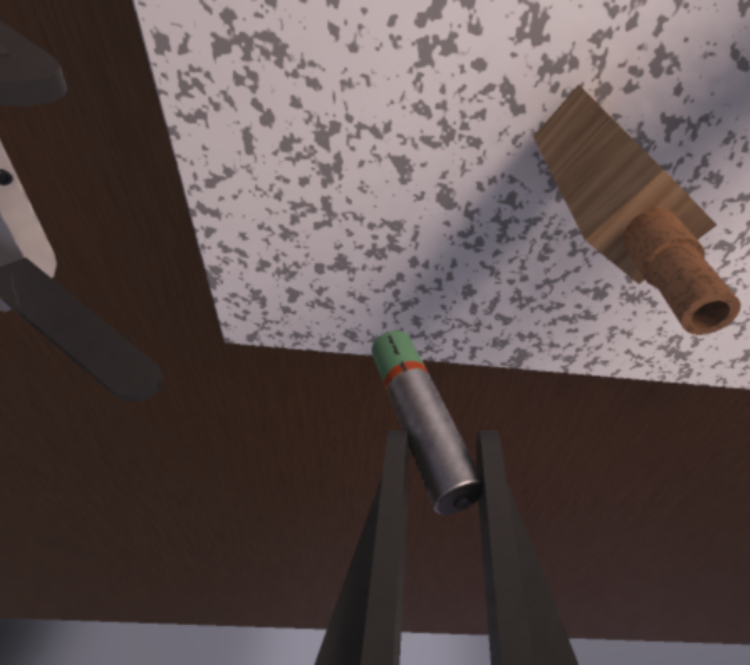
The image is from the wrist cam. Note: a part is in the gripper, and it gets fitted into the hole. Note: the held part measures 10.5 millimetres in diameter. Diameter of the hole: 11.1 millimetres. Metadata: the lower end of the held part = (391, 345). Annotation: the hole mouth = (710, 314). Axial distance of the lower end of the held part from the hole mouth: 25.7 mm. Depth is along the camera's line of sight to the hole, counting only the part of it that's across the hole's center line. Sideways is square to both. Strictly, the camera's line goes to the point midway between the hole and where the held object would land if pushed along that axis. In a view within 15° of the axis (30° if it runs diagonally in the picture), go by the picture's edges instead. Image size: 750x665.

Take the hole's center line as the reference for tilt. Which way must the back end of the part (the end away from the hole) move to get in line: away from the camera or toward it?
Toward it

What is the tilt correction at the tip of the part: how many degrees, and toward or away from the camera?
9° away from the camera

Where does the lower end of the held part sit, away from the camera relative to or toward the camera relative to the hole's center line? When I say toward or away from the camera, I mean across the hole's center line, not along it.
toward

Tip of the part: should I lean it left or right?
Right.

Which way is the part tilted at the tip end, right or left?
Left
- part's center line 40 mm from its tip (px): (452, 480)
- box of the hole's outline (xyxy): [691, 300, 729, 327]
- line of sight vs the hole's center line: 49°
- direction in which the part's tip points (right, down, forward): [-0.36, -0.62, 0.69]
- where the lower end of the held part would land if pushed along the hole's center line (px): (397, 286)
